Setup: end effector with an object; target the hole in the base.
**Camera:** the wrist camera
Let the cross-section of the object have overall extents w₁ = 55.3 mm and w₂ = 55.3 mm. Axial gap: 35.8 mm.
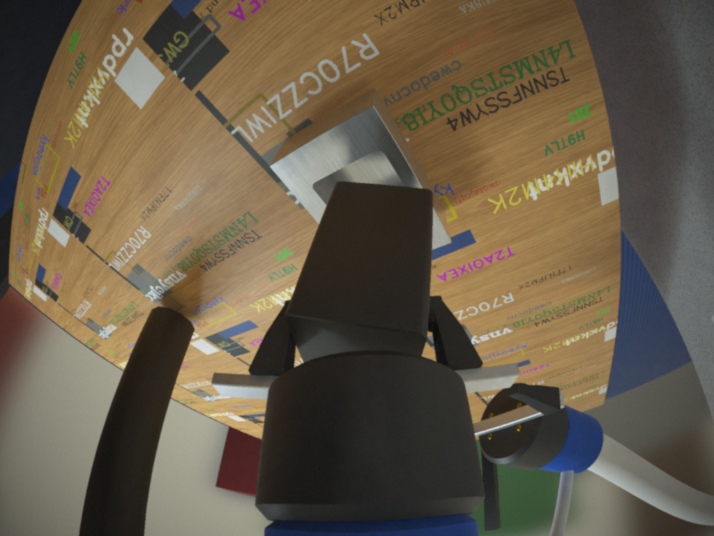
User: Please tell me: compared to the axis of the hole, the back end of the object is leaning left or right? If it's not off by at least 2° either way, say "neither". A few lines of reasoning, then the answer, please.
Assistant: Tip at [382, 221]
50 mm back along its center line: [369, 287]
If it were straight, that would be at [381, 284]
The difference has a component of 11.1 px left
At about 2.01 px/mm, that's 11.1 / 2.01 = 5.5 mm
Its back end leans asin(5.5 / 50) = 6° that way, so its tip points right
Answer: left
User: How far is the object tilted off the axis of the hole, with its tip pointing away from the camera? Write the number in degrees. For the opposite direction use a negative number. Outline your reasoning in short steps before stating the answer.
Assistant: If it were straight, the object would be seen about 38° from end-on
It's seen about 42° from end-on
Its back end leans 42 - 38 = 4° farther from the camera, so its tip points closer to the camera
Answer: -4
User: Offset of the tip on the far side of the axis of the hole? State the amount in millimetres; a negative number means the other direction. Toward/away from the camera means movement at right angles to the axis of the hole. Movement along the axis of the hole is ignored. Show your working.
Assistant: Tip at [382, 221], hole at [365, 197]
Gap along the axis ≈ 35.8 mm
Pushed straight in, it lands at [383, 189]
Its miss has a component of 8.9 px closer to the camera
Scale that way ≈ 1.2 px/mm
Offset = 8.9 / 1.2 = 7.4 mm
Answer: -7.4
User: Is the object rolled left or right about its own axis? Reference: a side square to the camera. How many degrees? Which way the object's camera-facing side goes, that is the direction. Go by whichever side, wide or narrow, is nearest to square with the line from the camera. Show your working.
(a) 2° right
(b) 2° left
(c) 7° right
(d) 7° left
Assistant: Across its tip, its midline runs from [338, 217] to [427, 226]
Square to the camera, that would run from [338, 213] to [426, 230]
So it's rolled about 7° left
Answer: d
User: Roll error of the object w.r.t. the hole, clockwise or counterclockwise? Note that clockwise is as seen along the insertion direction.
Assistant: clockwise
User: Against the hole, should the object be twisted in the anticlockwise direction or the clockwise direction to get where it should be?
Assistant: anticlockwise
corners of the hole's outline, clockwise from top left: [310, 185], [380, 148], [419, 211], [353, 238]
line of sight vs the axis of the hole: 34°
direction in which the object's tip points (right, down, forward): [0.18, -0.74, 0.64]
